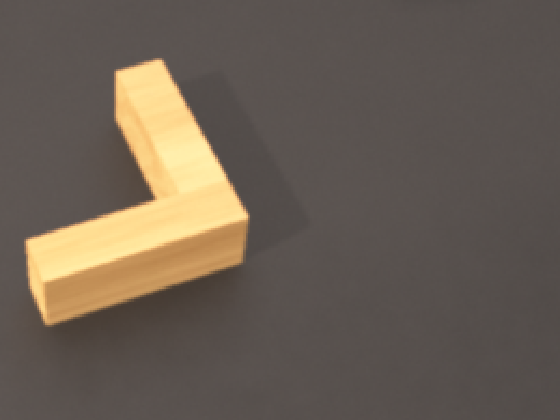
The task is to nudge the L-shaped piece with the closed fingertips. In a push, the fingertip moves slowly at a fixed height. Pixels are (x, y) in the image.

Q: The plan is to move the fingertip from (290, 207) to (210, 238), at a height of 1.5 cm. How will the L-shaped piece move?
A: It slides, and turns clockwise by about 25° (seen from above).
